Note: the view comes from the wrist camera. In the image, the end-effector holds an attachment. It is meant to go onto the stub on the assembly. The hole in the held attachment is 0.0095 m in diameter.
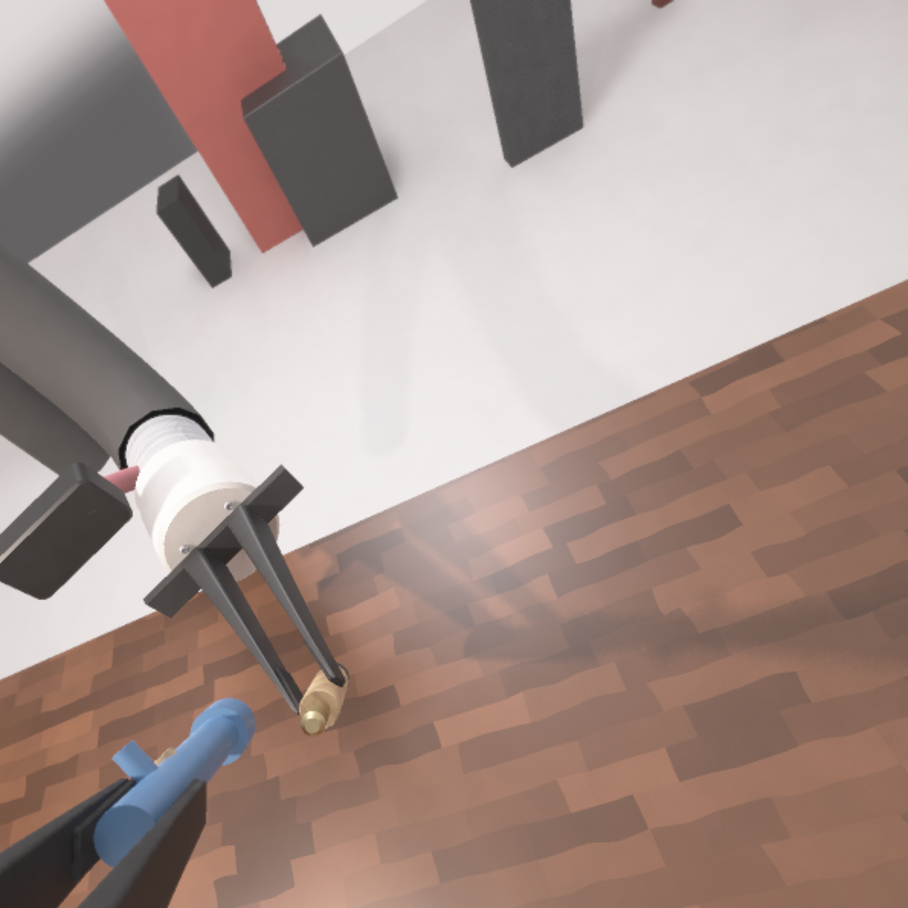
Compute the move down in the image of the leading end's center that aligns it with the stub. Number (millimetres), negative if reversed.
0.4
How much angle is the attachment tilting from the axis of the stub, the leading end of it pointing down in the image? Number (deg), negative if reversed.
1.5
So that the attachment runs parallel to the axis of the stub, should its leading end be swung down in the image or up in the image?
Up
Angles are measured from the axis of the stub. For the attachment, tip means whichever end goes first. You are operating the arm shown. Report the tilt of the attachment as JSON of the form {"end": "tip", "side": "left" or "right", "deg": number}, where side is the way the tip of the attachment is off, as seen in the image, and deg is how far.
{"end": "tip", "side": "left", "deg": 1.8}
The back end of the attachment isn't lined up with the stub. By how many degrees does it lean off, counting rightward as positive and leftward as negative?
+1.8°
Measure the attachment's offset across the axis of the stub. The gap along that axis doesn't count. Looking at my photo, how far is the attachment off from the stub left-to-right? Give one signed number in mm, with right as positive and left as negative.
-28.5 mm
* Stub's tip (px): (312, 725)
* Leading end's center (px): (229, 725)
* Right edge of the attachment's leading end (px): (256, 725)
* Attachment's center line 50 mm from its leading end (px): (180, 778)
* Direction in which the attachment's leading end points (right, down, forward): [-0.01, 0.04, 1.00]
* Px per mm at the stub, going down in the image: 2.9
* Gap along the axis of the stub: 1.6 mm
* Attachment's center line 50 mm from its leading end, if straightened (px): (173, 784)
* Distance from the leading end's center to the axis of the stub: 28.5 mm
